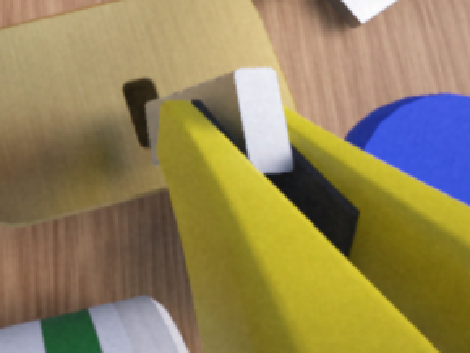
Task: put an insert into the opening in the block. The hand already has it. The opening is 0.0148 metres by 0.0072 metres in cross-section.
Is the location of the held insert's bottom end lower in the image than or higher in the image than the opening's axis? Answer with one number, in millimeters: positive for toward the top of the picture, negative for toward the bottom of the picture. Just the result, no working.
-4.8
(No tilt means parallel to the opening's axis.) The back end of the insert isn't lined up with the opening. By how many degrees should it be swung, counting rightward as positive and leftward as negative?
-1.8°
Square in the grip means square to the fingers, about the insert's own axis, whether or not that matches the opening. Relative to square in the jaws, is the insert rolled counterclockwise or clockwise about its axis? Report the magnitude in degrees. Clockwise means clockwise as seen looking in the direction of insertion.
2.7 deg counterclockwise
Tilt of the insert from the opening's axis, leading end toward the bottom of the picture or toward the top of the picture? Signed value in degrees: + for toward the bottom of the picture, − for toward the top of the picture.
-0.5
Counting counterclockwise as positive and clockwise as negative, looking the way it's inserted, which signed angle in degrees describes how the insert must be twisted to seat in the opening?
10.8°
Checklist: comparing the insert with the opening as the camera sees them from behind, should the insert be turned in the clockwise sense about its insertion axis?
No
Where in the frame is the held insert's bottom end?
(161, 133)
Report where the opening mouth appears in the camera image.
(146, 112)
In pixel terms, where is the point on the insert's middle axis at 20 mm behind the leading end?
(197, 128)
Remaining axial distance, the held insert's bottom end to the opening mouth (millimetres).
Hard to tell when looking along the axis: roughly 1 to 14 mm. A side view would help.
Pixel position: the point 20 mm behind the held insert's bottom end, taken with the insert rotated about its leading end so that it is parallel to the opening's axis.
(194, 127)
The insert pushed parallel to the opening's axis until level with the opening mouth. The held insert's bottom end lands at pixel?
(154, 134)
